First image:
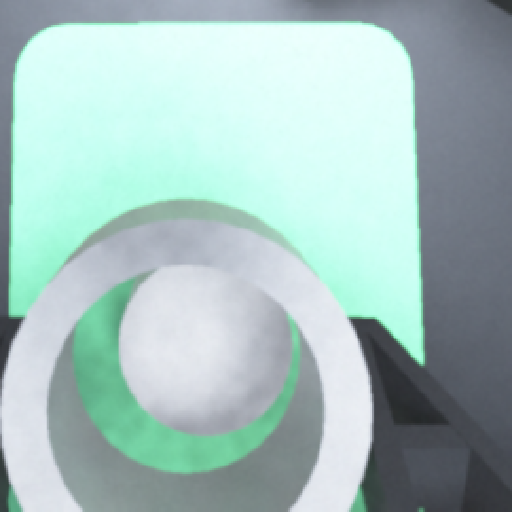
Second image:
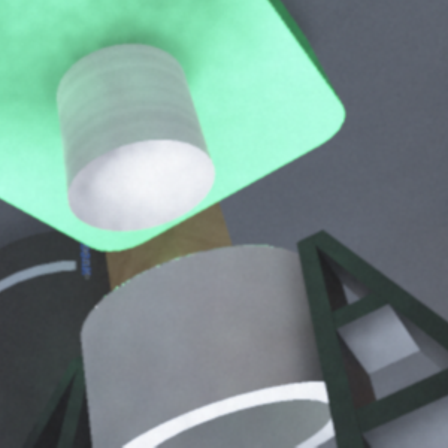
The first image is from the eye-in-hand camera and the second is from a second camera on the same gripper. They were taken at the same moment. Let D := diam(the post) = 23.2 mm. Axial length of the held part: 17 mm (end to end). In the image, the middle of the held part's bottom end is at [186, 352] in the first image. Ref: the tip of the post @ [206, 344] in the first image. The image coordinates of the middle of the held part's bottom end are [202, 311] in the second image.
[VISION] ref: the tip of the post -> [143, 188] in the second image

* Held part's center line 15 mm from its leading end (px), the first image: [186, 402]
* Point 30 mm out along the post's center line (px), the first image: [213, 436]
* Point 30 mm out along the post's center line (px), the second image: [185, 389]
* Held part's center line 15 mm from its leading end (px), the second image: [231, 429]
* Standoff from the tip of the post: 19.8 mm
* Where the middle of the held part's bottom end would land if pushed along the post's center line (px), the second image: [173, 193]
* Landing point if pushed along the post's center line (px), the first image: [186, 306]

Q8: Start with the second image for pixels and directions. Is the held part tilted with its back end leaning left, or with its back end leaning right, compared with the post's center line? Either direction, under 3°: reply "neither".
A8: neither

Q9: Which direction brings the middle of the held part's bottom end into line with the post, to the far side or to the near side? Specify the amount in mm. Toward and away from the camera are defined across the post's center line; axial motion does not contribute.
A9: Near side, 3.2 mm

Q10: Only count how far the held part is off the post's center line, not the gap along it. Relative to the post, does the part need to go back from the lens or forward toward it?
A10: Forward toward the lens, 3.2 mm.

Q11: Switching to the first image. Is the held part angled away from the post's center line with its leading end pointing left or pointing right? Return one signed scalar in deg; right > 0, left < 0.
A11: 0
